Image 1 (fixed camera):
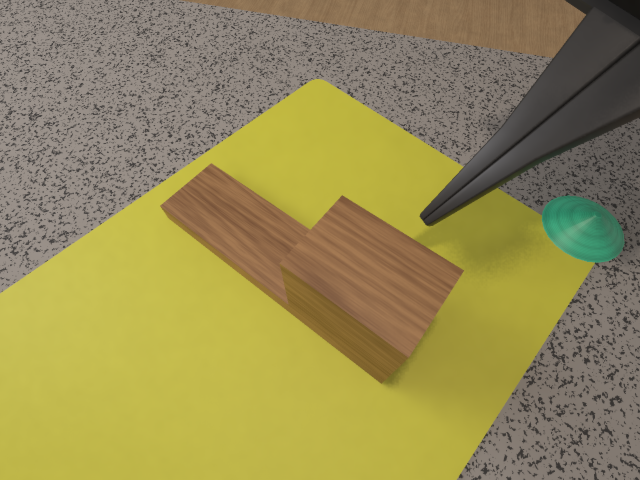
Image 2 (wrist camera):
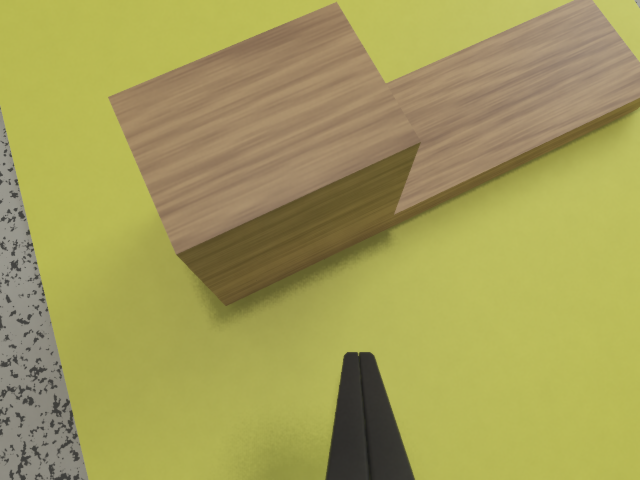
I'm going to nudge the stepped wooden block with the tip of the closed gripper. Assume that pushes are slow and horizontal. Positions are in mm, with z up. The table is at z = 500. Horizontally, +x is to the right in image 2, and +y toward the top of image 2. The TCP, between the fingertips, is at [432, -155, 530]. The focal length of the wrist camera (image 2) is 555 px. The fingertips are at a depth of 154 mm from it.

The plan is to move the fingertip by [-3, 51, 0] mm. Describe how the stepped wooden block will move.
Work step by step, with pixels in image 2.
The push goes from [358, 358] to [344, 188].
In image 2, it goes mostly up.
The center of mass is at [340, 154]. Projected to the push's height, it's at [341, 148].
The push's line passes through the center of mass.
Pushing up, through the center of mass, slides it with almost no turn.
Answer: It slides along with almost no turn.
